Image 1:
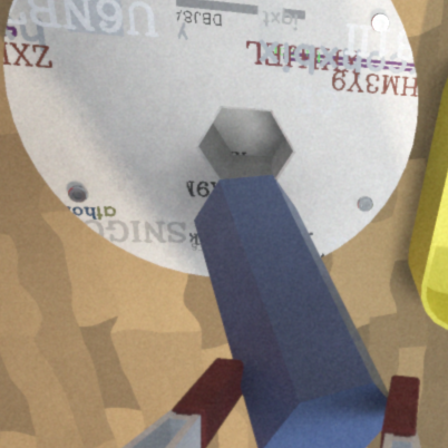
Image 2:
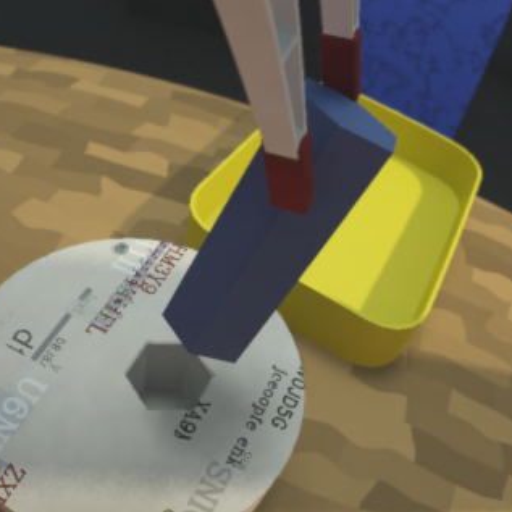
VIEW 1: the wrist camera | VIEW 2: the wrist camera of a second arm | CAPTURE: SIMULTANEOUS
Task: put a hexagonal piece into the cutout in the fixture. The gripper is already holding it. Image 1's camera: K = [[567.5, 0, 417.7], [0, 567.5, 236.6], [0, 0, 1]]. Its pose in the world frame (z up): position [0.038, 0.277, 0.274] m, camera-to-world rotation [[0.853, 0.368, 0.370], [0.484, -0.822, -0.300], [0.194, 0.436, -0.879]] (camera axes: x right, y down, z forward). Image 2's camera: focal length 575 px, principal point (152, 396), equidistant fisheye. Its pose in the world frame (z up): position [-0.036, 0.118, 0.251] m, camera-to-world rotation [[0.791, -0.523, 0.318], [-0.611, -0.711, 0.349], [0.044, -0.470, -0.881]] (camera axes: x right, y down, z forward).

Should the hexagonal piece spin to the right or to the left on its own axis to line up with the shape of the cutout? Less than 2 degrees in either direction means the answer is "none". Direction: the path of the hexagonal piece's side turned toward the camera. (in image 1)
none
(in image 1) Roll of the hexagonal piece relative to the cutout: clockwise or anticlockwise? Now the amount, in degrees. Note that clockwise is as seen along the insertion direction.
1 degree anticlockwise
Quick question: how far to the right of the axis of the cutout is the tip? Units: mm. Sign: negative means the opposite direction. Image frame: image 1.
4.8
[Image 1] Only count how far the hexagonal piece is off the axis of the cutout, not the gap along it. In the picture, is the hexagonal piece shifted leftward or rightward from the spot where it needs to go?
It's shifted rightward.
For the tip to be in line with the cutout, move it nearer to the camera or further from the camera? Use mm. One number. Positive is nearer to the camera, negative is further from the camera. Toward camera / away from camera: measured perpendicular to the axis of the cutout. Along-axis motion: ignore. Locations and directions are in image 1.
10.0
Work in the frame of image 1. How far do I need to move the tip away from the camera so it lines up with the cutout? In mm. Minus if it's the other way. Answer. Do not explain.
-10.0
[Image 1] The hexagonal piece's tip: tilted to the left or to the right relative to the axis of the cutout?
left
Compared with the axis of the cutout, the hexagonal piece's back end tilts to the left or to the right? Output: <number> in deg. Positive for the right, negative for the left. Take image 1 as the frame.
18
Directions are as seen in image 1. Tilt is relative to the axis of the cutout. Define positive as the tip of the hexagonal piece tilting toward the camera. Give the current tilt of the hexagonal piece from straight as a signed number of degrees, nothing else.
9
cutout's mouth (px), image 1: (246, 149)
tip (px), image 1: (246, 213)
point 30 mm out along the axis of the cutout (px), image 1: (240, 174)
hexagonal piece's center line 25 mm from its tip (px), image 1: (264, 258)
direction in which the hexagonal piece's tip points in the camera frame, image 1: [-0.43, -0.60, 0.67]
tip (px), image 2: (207, 325)
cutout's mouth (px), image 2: (169, 374)
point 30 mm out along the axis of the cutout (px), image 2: (174, 333)
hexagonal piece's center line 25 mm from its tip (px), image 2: (239, 277)
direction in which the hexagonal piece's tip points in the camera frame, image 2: [-0.36, 0.56, 0.75]
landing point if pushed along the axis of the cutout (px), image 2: (195, 381)
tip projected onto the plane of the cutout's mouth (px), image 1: (253, 175)
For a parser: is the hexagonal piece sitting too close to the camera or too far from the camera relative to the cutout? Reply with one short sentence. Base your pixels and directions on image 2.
It is too close to the camera.
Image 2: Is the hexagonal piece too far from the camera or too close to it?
Too close to the camera, by 0.9 mm.
